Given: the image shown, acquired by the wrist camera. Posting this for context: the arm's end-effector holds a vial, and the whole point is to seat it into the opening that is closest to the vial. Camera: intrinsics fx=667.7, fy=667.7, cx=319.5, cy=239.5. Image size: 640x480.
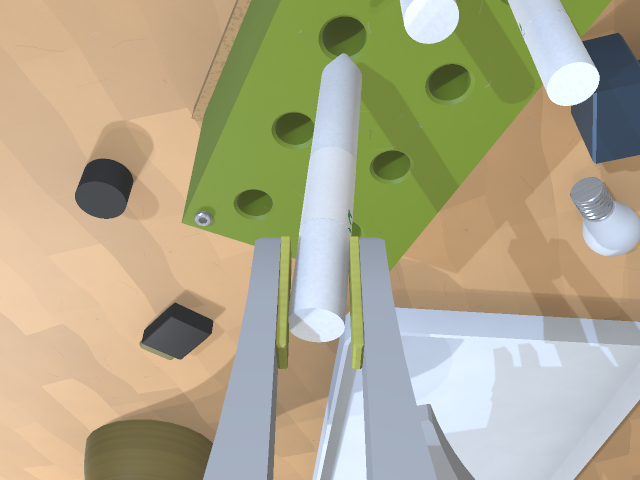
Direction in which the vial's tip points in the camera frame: [0.08, -0.73, 0.68]
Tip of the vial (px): (343, 57)
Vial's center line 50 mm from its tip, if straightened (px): (350, 194)
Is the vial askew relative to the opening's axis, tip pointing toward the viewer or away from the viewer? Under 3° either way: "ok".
ok
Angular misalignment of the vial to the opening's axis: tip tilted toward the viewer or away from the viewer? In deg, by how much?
Toward, 1°
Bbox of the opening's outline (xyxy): [322, 18, 366, 58]
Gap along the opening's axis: 6.7 mm
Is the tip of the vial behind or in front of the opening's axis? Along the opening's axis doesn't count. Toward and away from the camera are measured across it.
Behind
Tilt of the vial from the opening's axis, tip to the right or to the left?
Right
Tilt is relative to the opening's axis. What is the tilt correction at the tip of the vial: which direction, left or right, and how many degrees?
Left, 5°
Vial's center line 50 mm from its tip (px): (329, 199)
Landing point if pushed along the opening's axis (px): (343, 43)
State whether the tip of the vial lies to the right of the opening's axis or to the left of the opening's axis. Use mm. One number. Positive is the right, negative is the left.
-0.4
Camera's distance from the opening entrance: 17.4 cm
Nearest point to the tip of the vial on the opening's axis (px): (345, 52)
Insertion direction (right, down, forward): [0.00, -0.72, 0.70]
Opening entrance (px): (344, 39)
